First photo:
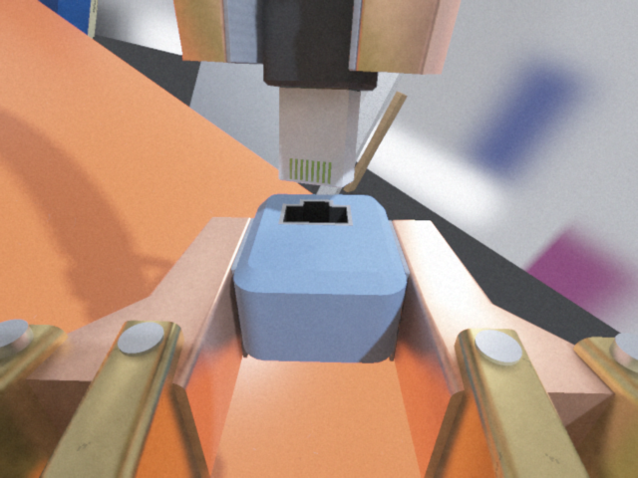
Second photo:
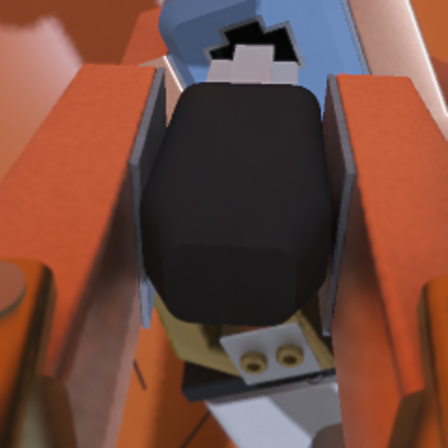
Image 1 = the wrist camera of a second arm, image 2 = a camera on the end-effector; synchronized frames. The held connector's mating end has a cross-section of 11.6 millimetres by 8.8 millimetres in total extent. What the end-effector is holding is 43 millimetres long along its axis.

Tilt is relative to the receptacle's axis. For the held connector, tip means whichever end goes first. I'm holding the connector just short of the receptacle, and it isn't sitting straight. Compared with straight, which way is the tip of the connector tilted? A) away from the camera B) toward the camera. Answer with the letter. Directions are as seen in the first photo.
B
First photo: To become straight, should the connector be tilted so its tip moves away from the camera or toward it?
It should be tilted so its tip moves away from the camera.
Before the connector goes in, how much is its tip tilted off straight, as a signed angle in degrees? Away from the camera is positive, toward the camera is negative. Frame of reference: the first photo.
-11°
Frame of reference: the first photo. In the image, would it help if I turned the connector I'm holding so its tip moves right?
Yes
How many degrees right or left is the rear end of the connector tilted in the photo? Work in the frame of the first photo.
2° right.
